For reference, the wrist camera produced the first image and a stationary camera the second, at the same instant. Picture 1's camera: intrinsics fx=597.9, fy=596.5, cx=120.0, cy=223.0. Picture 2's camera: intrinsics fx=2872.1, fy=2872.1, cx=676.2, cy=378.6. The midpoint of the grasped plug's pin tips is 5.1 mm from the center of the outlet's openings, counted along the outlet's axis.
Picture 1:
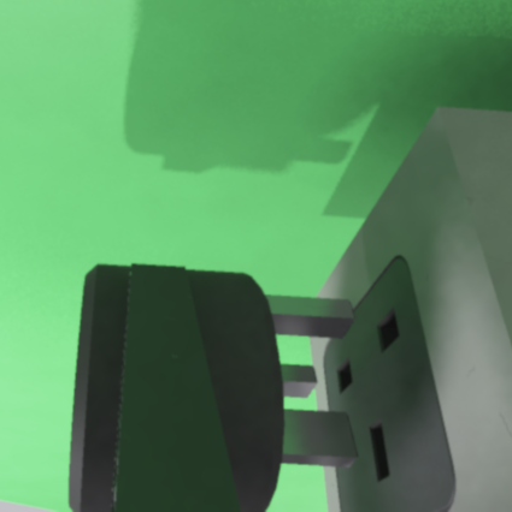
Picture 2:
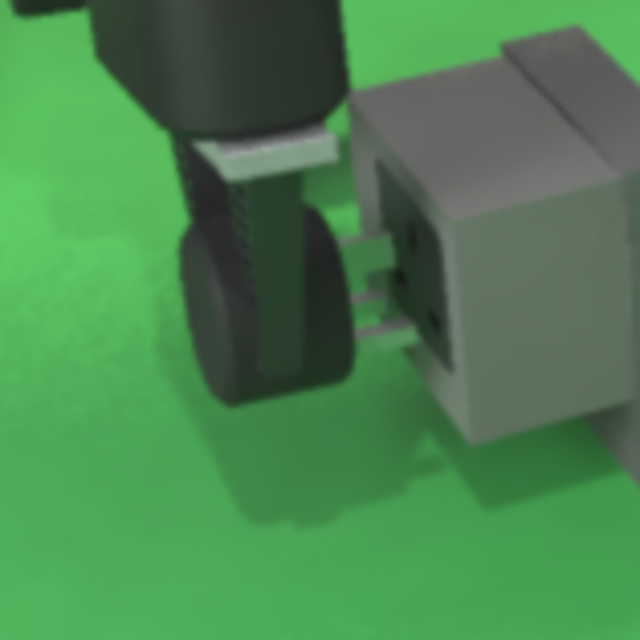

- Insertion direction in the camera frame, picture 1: [1.00, 0.08, -0.02]
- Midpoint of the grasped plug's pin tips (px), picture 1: (340, 399)
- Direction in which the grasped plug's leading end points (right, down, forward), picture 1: [1.00, 0.06, 0.02]
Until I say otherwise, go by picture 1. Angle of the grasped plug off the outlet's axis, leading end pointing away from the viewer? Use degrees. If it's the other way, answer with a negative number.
+2
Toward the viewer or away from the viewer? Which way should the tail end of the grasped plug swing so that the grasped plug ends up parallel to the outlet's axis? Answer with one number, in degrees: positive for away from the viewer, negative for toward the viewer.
+2
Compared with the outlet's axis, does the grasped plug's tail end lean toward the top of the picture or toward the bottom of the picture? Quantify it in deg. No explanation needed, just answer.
Down, 1°
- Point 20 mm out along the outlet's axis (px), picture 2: (333, 287)
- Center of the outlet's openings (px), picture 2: (414, 266)
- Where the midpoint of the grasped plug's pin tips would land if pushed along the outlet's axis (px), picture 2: (416, 272)
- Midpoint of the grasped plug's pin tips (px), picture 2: (395, 277)
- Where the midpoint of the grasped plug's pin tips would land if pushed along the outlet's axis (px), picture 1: (369, 401)
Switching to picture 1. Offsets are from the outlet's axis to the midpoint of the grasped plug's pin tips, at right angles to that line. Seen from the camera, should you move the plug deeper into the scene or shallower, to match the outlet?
Shallower
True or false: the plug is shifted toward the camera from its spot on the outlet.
False
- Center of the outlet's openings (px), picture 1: (372, 406)
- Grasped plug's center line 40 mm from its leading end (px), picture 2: (230, 312)
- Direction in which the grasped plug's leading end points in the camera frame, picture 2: [0.92, -0.21, 0.34]
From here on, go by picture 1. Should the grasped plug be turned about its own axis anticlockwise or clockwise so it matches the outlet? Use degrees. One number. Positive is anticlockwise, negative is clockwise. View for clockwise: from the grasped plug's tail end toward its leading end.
-10
